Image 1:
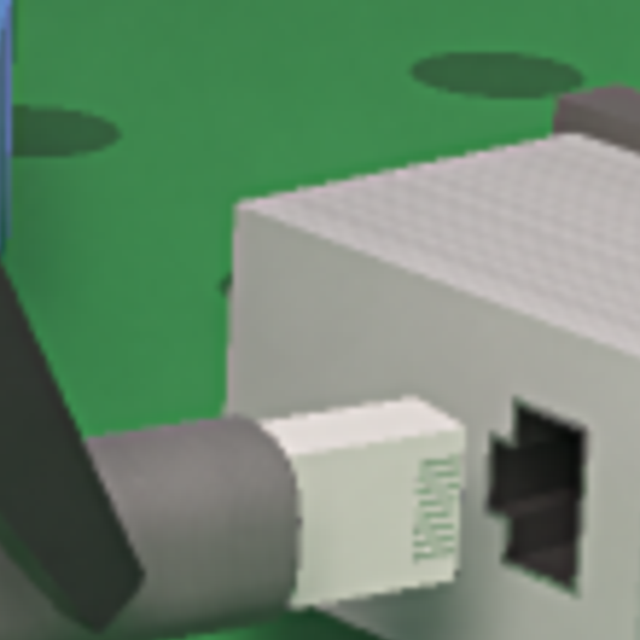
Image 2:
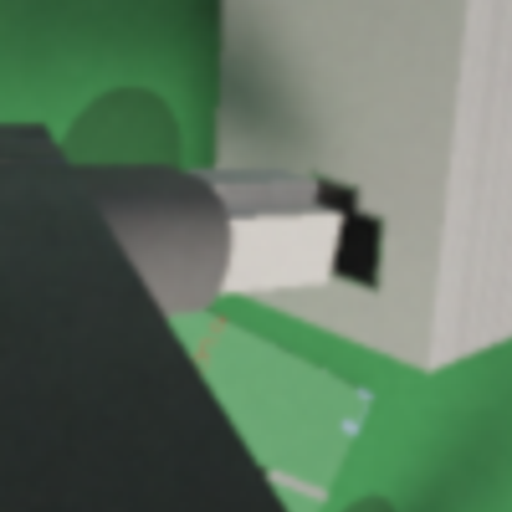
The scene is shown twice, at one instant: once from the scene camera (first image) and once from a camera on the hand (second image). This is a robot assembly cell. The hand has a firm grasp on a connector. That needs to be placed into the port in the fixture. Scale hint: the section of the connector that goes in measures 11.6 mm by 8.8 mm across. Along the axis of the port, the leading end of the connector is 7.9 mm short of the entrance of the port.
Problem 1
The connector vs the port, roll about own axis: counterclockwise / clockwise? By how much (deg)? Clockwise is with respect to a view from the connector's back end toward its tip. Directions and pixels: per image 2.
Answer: 1° clockwise

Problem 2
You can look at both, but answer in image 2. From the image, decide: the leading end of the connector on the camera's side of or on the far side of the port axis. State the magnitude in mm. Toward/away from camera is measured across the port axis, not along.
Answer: 2.7 mm to the camera's side

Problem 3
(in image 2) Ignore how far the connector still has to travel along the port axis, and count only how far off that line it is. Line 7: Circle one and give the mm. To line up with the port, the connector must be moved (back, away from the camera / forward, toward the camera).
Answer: Back, away from the camera, 2.7 mm

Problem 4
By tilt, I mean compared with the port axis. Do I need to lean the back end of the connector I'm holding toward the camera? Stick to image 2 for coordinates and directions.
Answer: No.

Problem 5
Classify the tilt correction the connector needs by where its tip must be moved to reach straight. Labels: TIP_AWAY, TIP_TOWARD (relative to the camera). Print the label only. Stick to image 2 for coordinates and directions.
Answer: TIP_TOWARD

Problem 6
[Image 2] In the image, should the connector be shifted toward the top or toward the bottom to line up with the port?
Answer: Toward the bottom

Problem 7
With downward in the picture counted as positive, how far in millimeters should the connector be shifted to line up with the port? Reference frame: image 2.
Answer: +2.0 mm

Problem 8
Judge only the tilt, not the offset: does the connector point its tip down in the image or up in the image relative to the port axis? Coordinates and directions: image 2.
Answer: down

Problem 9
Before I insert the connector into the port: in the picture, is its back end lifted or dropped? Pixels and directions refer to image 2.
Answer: Lifted
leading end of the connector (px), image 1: [437, 488]
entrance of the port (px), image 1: [545, 497]
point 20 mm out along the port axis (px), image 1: [338, 551]
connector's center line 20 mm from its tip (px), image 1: [195, 528]
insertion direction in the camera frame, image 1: [0.79, -0.21, 0.57]
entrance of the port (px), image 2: [330, 238]
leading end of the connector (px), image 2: [288, 230]
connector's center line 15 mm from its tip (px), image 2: [175, 238]
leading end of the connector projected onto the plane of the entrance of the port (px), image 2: [343, 213]
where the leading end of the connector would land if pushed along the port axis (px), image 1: [518, 467]

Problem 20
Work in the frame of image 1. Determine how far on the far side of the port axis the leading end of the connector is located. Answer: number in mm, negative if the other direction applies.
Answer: 2.1

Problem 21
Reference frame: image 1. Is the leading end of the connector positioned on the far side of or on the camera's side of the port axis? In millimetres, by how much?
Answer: 2.1 mm to the far side

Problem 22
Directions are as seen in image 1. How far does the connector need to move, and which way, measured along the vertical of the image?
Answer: 2.6 mm toward the bottom
